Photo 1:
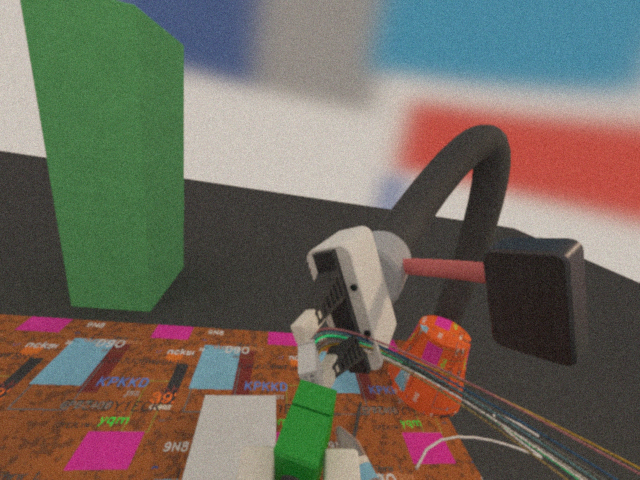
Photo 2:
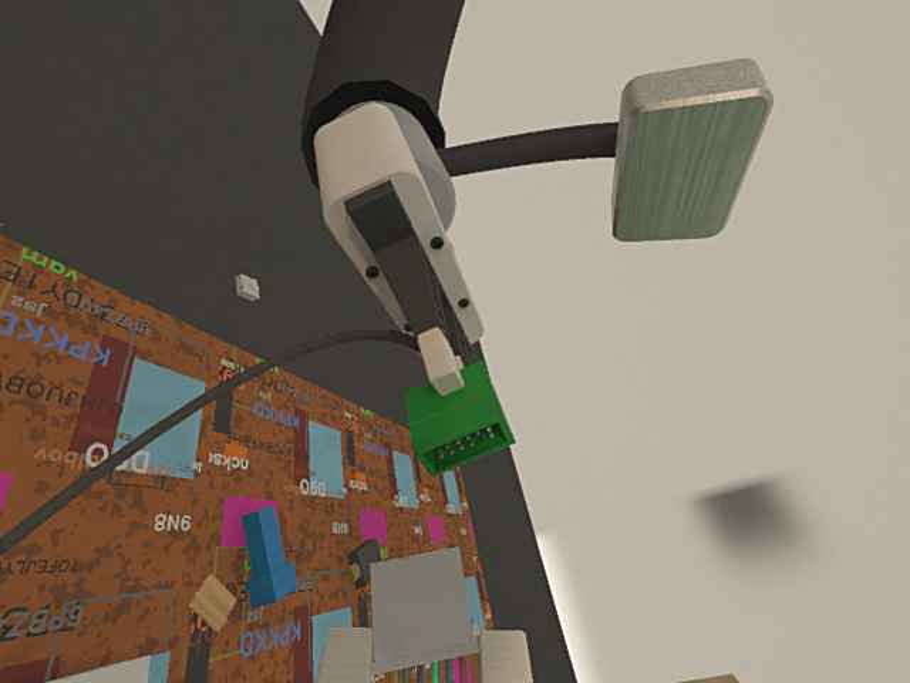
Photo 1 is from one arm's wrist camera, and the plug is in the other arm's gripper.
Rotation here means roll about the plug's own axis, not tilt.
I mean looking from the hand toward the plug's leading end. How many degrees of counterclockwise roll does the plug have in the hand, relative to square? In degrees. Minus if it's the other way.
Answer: +4
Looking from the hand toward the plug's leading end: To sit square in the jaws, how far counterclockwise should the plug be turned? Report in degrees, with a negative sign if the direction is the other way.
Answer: -4
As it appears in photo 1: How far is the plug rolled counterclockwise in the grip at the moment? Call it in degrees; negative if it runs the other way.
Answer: -4
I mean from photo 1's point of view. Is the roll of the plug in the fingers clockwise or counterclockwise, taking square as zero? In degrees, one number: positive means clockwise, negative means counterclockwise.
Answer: +4
